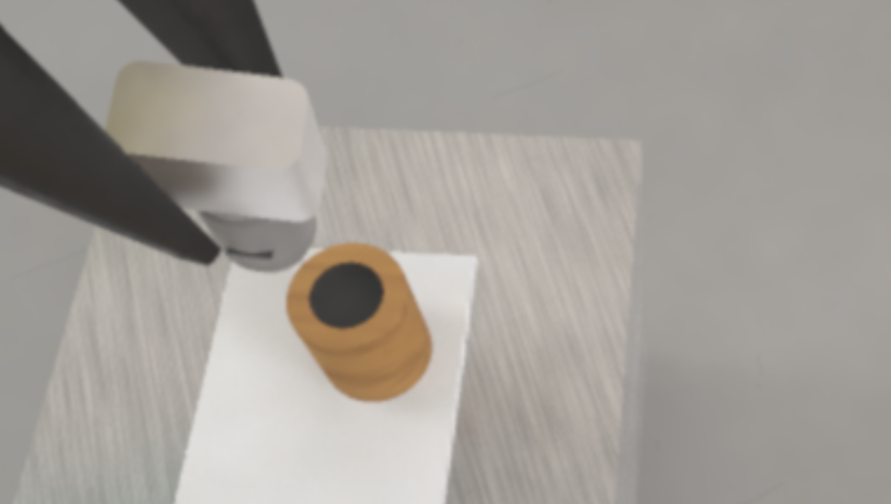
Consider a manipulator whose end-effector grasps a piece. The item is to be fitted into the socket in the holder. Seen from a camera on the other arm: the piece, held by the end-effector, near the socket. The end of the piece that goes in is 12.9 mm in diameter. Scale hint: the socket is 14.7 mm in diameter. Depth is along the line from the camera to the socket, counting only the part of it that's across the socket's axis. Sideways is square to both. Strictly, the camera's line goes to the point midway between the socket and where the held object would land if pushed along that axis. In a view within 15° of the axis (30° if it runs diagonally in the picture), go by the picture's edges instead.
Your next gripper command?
Swing the piece's back end 13 degrees farther from the camera, pivoting on its tip. Shift the piece 6.2 mm right and 1.8 mm farther from the camera. Then guide it straight in.
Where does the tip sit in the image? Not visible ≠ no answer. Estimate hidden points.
(272, 238)
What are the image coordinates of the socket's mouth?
(346, 294)
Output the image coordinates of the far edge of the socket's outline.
(329, 267)
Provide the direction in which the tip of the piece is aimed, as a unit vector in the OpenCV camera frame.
[-0.13, 0.24, 0.96]
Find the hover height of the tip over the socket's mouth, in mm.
30.5 mm
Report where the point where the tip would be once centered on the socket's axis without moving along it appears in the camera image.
(301, 212)
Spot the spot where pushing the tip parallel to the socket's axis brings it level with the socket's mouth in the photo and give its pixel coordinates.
(322, 317)
